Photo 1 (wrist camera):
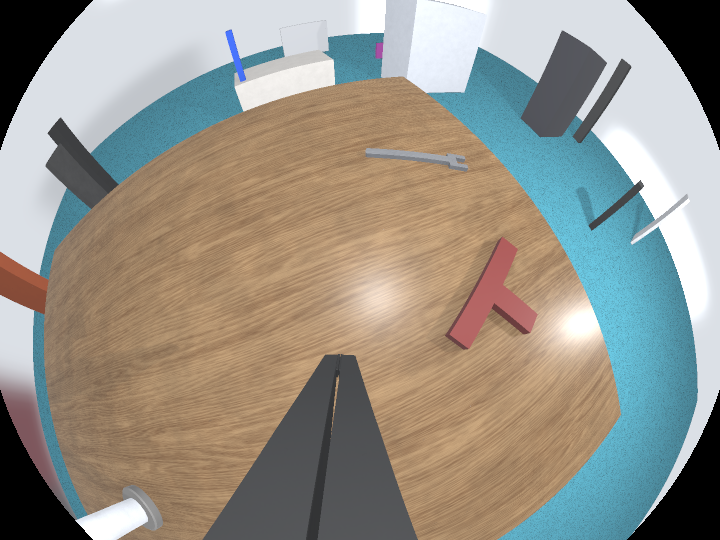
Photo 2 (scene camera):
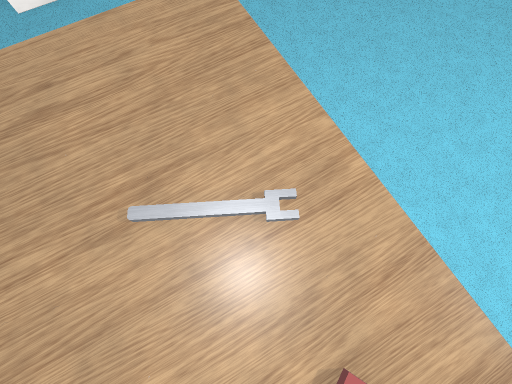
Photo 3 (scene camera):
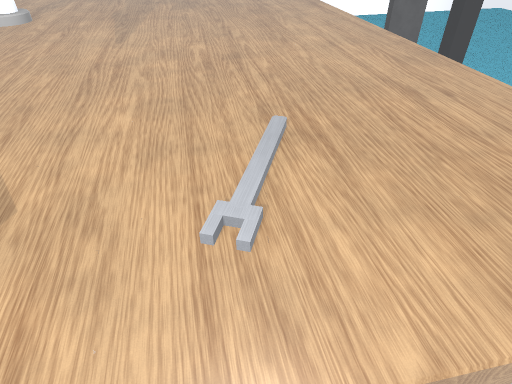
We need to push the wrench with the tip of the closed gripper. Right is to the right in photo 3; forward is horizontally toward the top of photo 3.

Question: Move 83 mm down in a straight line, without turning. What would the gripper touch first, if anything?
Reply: Nothing
